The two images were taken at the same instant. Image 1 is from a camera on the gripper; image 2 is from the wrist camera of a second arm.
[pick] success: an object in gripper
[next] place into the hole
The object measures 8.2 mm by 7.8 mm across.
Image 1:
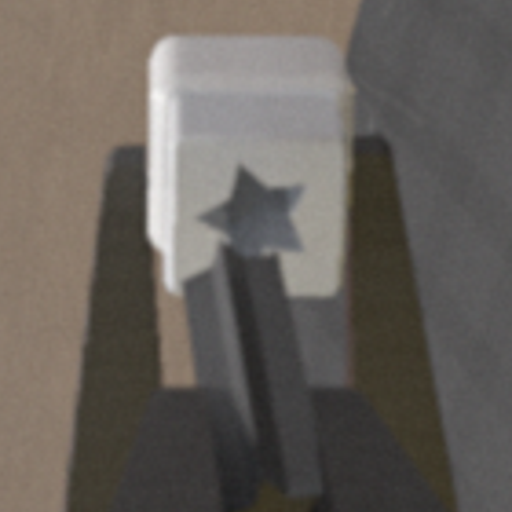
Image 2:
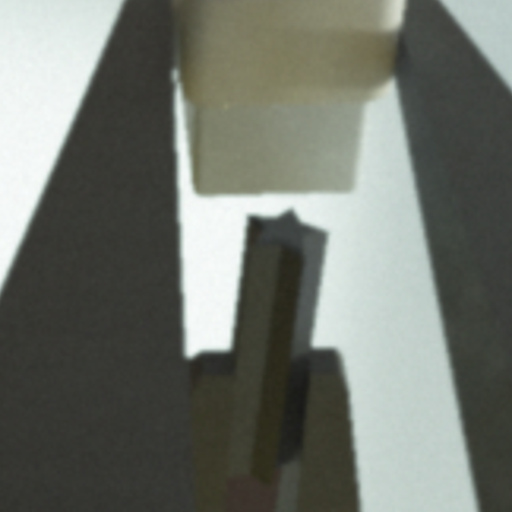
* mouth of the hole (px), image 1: (256, 218)
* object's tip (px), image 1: (233, 277)
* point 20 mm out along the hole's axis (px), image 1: (268, 312)
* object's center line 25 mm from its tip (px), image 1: (270, 476)
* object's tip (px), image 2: (285, 227)
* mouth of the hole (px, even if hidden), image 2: (267, 139)
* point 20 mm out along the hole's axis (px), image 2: (255, 283)
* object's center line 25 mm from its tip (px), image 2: (257, 428)
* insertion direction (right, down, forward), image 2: [0.00, -0.78, -0.63]
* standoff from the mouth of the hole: 11.1 mm
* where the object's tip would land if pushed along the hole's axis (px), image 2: (293, 145)
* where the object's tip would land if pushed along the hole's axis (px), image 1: (229, 226)
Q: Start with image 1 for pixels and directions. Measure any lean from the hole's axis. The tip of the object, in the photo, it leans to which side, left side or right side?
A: left
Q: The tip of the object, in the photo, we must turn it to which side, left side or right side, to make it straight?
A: right
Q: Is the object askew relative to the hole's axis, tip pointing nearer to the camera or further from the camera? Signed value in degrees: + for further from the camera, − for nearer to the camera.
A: -12
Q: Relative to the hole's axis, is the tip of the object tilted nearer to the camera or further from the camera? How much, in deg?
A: nearer, 12°
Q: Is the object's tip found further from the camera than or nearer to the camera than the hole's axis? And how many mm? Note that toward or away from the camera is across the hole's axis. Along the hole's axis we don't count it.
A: further, 0.5 mm
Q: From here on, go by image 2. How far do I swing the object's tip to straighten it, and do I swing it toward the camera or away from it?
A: 12°, toward the camera
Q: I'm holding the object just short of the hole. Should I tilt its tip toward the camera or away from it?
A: Toward the camera.
